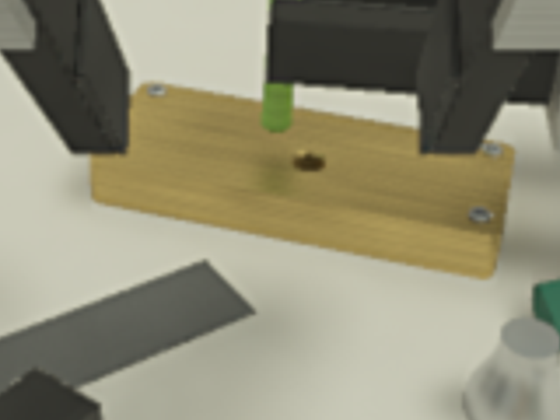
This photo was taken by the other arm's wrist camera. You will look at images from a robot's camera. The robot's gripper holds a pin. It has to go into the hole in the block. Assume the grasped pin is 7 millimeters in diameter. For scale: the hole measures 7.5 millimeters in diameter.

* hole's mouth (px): [309, 161]
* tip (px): [276, 127]
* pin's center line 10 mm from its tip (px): [278, 90]
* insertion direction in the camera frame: [-0.06, 0.83, 0.55]
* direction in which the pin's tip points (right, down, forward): [-0.07, 0.82, 0.57]
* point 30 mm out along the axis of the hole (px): [317, 43]
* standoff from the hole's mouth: 4.9 mm
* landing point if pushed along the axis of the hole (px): [275, 145]
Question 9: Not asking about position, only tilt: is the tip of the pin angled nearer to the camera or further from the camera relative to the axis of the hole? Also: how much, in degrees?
Unclear from this view: somewhere between 27° nearer and 5° further. I'd look again from closer, or from another side.
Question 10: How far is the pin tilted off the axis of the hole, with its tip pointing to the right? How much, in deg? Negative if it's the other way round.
-1
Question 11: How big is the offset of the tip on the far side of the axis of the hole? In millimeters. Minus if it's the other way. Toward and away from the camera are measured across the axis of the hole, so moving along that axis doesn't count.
5.7
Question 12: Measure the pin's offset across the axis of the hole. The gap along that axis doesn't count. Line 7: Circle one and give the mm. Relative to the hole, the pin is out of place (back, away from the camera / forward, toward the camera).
Back, away from the camera, 5.7 mm
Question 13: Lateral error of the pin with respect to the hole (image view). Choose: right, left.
Left
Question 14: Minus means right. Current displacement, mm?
8.0 mm
